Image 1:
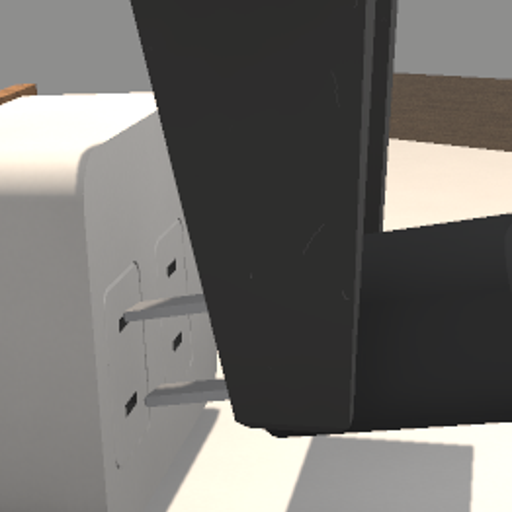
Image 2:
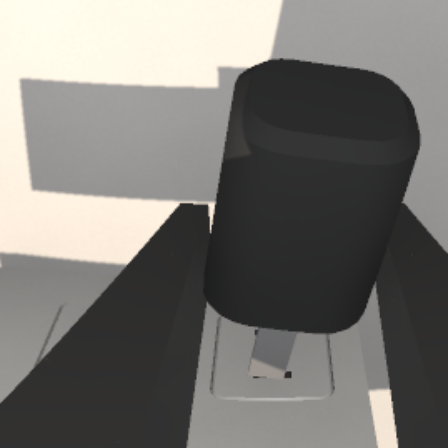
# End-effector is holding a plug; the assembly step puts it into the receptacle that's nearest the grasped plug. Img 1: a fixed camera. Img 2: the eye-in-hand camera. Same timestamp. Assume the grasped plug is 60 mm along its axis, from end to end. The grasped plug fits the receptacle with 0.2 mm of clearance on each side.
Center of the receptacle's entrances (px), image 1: (128, 362)
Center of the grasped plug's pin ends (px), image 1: (141, 353)
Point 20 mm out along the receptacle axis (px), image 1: (262, 368)
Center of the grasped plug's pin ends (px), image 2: (266, 349)
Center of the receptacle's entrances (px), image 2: (272, 353)
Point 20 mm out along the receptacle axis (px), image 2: (271, 272)
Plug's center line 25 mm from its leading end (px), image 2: (289, 263)
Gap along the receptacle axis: 1.9 mm
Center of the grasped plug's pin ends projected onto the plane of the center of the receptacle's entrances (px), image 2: (266, 356)
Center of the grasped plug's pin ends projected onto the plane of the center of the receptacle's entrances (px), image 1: (129, 353)

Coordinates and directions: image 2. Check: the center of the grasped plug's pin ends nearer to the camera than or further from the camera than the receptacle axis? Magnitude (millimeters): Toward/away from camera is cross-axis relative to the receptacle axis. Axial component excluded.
1.0 mm nearer

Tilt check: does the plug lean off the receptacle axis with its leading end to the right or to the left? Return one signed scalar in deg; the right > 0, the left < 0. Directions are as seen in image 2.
-9

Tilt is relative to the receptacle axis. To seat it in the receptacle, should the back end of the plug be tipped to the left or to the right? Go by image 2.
left

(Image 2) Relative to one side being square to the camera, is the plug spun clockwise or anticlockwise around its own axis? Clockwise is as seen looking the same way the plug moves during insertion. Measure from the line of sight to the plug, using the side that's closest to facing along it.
Anticlockwise

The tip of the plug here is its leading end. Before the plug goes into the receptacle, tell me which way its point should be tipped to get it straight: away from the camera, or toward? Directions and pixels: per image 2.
Toward

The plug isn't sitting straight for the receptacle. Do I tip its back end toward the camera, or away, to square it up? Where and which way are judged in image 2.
Away

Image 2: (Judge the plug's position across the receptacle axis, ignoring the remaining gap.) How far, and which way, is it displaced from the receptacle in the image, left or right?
1.0 mm left

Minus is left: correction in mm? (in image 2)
1.0 mm

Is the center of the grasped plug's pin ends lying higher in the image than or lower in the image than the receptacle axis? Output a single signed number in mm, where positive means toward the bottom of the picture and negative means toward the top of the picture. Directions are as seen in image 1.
-1.3

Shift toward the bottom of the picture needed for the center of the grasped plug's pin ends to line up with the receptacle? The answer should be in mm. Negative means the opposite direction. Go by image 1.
1.3
